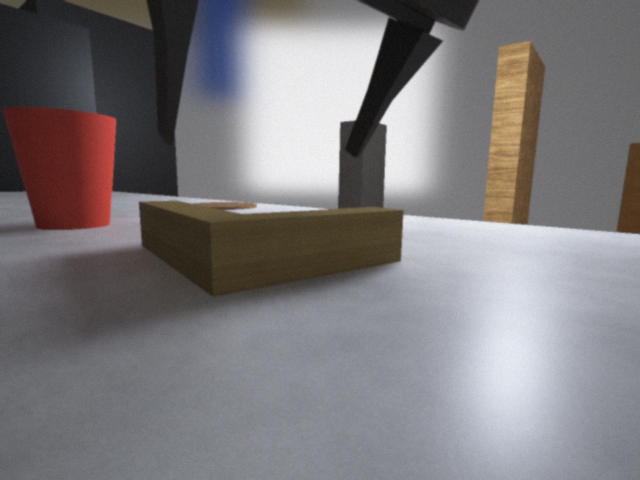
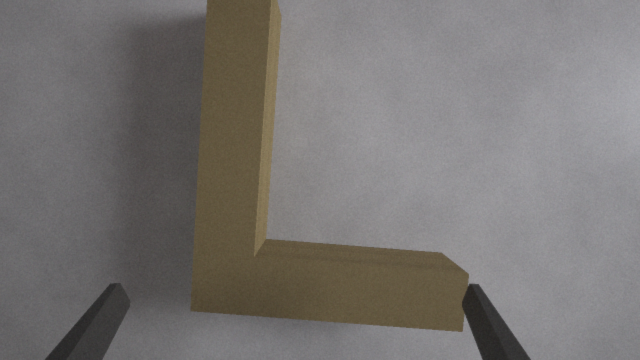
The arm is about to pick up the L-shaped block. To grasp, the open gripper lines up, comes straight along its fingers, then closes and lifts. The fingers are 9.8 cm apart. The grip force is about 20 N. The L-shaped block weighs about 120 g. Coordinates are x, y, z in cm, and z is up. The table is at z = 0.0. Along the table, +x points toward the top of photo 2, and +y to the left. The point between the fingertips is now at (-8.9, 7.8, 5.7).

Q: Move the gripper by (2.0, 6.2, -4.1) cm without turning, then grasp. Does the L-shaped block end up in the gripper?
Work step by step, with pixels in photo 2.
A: Open fingertips: (32, 202) and (272, 203)
Their height above the table: 1.7 cm
Way in: clear.
The fingers overlap it by 1.6 cm from their tips.
Width at the pads: 2.2 cm
Once gripped, the pads press on it head-on.
Weight: about 120 g
Center of mass: (286, 205)
The pads can hold that.
Answer: Yes

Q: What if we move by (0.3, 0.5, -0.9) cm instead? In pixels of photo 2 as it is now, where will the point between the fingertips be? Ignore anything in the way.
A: (280, 272)

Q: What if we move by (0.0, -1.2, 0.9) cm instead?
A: (339, 307)

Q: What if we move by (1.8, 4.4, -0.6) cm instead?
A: (149, 225)

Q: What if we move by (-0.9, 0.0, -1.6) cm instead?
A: (299, 298)

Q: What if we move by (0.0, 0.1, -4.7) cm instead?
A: (301, 247)
